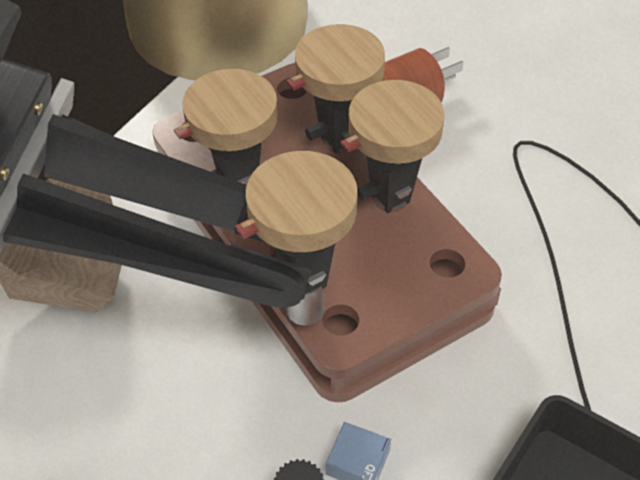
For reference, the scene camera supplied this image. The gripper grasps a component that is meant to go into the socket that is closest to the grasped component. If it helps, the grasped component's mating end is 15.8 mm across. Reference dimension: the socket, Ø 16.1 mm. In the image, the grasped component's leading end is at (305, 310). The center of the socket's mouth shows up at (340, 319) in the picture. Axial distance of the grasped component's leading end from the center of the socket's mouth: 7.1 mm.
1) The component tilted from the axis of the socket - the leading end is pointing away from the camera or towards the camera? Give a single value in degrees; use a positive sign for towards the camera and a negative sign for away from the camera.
0
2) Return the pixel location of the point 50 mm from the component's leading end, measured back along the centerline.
(303, 236)
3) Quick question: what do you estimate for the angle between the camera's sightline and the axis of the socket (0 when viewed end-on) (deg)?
34 deg
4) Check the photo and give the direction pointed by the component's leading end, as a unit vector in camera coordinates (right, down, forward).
[0.01, 0.62, 0.78]
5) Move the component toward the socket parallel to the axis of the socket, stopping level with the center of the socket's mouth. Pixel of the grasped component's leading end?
(305, 320)
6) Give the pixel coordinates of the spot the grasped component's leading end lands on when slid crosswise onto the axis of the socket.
(340, 310)
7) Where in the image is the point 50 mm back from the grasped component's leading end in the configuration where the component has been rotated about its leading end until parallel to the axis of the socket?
(303, 236)
